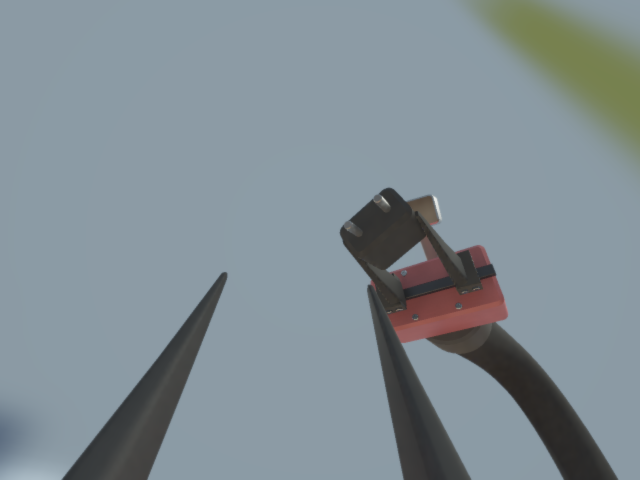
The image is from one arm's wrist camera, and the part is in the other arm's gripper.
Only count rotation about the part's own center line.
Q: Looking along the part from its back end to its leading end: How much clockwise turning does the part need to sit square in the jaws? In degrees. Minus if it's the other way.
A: -23
